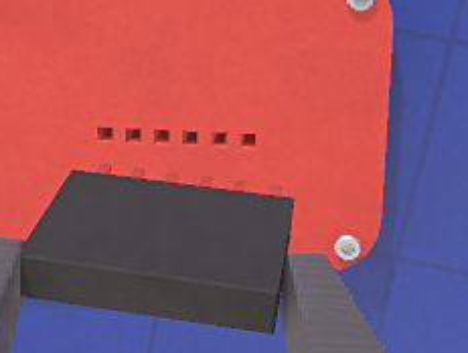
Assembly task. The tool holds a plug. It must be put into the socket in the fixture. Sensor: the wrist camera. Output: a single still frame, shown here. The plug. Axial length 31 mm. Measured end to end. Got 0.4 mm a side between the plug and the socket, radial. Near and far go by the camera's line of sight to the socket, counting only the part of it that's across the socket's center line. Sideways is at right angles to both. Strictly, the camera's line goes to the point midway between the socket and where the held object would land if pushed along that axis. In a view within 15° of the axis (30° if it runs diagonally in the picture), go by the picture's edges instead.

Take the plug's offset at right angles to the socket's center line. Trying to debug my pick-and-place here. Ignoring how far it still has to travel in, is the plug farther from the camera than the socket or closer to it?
Closer
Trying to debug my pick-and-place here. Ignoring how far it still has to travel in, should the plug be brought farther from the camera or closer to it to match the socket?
Farther
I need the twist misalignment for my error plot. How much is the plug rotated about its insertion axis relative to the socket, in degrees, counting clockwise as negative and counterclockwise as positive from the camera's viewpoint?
-3.6°
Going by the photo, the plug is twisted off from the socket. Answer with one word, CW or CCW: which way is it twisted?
CW
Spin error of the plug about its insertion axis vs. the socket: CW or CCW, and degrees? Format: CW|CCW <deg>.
CW 3.6
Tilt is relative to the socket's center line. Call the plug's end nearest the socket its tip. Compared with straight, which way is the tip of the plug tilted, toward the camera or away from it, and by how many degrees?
Toward the camera, 5.2°
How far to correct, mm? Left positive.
4.4 mm
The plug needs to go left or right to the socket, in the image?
Left
